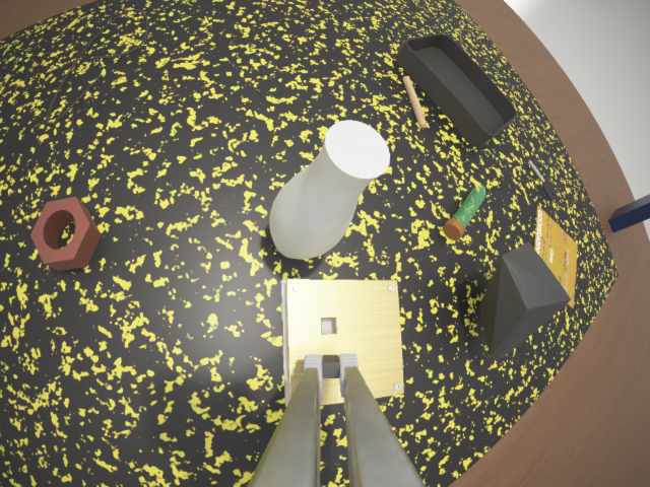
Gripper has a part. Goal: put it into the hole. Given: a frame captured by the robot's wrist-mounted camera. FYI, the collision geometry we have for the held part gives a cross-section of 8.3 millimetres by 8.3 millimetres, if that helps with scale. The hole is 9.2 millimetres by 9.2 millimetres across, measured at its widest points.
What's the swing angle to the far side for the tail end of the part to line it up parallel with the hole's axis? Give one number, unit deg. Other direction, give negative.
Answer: 18

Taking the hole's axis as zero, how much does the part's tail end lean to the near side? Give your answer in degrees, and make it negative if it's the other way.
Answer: 18

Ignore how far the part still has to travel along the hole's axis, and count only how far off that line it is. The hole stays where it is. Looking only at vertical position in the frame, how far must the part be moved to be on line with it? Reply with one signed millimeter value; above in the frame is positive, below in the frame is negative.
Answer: +20.9 mm

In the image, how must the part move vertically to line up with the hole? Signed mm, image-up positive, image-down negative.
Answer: +20.9 mm

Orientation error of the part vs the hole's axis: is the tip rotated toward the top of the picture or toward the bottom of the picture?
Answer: Up

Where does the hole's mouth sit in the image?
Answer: (329, 325)

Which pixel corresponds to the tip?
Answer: (330, 361)

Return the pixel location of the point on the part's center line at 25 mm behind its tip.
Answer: (331, 369)

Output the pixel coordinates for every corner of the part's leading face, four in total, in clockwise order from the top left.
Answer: (323, 354), (337, 354), (338, 368), (323, 368)

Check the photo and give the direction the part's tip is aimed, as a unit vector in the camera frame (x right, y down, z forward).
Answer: [0.01, 0.22, 0.98]

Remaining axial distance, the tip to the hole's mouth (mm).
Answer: 3.0 mm

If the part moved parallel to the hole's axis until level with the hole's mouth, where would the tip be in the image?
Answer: (329, 361)

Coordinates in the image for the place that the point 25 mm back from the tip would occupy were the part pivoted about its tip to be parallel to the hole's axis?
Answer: (346, 364)

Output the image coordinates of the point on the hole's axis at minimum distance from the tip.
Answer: (330, 325)
